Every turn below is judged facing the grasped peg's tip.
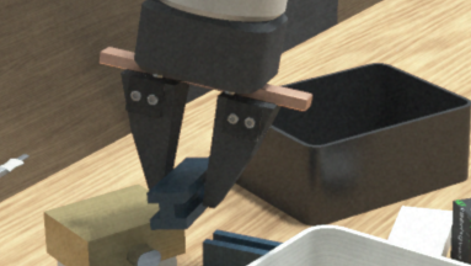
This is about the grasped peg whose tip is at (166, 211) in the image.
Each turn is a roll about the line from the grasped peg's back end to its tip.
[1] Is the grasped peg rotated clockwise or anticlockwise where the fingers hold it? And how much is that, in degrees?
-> anticlockwise, 15°
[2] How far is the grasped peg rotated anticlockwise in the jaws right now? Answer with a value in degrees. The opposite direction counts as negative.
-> 15
